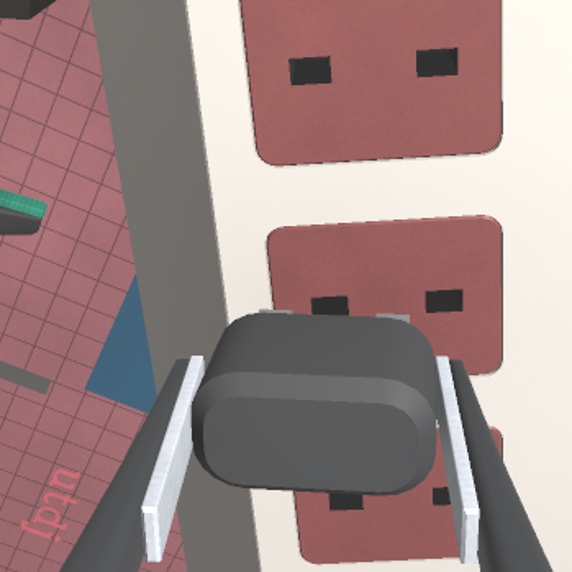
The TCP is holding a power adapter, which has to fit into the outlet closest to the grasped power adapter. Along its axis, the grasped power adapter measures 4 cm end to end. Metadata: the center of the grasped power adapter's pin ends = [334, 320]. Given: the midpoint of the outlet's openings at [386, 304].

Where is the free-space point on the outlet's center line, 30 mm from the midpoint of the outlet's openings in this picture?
[394, 400]
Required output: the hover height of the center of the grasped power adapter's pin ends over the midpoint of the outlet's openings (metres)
0.0043
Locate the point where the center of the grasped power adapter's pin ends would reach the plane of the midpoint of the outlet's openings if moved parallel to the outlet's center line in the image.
[334, 308]
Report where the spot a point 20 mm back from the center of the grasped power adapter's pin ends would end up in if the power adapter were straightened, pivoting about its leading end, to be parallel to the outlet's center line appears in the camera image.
[333, 383]
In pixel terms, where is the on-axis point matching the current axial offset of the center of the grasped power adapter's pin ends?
[387, 316]
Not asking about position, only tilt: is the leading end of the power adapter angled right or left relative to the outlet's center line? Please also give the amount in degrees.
4 degrees right
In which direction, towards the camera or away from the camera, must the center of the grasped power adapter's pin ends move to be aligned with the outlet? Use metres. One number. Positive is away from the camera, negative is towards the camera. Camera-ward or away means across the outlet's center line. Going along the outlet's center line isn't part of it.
-0.0005
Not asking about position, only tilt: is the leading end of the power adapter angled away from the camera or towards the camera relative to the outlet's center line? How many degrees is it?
5 degrees away
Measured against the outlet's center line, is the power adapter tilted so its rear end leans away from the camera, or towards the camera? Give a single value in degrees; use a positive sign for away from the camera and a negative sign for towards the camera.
-5
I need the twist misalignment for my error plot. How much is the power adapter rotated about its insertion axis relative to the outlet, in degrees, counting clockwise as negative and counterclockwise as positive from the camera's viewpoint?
-4°
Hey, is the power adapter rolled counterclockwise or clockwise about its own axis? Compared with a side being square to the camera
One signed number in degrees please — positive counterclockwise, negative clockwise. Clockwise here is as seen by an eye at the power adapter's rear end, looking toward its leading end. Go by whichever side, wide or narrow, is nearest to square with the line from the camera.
10
